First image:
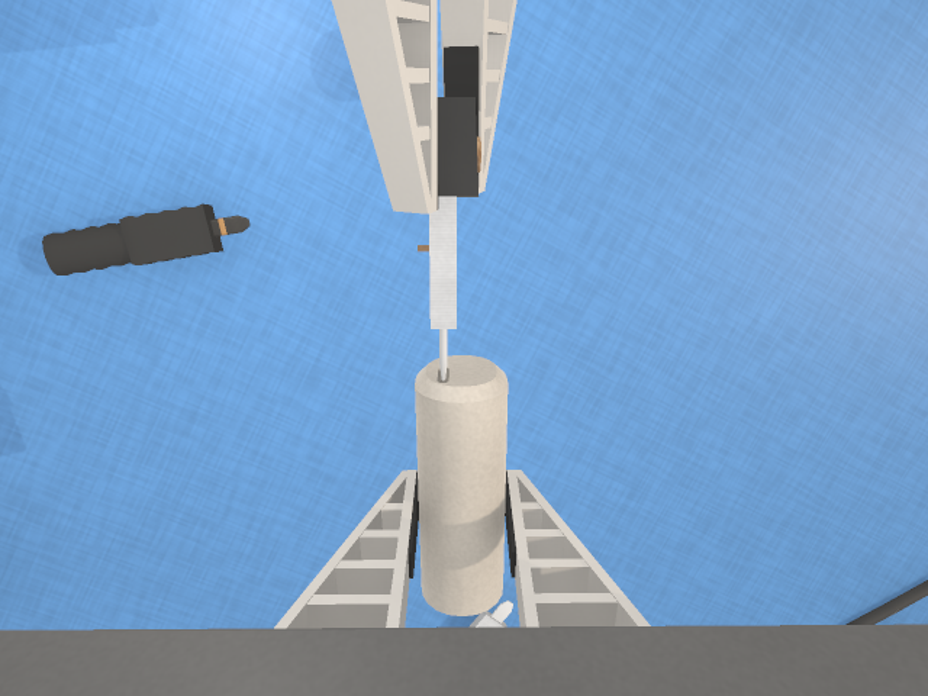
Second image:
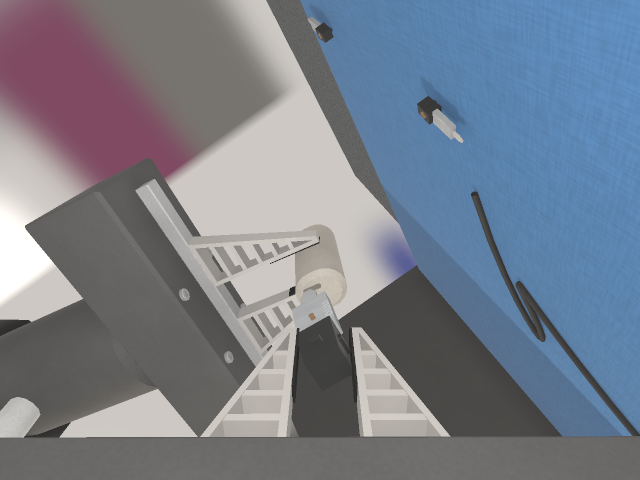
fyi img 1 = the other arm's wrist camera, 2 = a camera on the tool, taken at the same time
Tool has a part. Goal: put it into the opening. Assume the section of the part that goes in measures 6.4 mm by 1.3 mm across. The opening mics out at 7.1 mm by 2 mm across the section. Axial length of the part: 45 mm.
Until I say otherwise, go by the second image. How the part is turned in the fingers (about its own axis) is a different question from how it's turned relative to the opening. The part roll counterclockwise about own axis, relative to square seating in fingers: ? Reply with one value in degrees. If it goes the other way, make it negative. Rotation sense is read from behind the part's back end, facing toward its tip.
27.7

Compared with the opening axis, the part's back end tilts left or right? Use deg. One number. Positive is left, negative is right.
-6.1

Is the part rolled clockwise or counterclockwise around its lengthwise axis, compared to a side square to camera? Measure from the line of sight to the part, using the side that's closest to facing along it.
counterclockwise

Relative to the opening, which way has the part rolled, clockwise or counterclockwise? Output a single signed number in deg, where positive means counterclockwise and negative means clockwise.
2.5

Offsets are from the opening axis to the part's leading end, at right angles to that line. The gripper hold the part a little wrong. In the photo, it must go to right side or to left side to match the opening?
Right side

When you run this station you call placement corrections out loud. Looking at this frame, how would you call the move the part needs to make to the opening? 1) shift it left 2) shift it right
2

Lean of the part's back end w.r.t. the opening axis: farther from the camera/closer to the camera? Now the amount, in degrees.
closer, 2.2°

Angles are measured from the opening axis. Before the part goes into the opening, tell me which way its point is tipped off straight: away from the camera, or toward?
Away

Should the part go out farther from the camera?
No
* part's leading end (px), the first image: (443, 377)
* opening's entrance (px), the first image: (443, 374)
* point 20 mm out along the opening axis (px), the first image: (441, 263)
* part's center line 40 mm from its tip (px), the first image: (441, 134)
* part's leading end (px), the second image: (307, 291)
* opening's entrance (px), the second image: (312, 288)
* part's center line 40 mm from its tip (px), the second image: (327, 358)
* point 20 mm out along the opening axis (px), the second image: (314, 319)
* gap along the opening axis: 0.3 mm
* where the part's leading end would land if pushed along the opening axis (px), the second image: (307, 291)
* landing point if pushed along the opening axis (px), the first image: (443, 379)
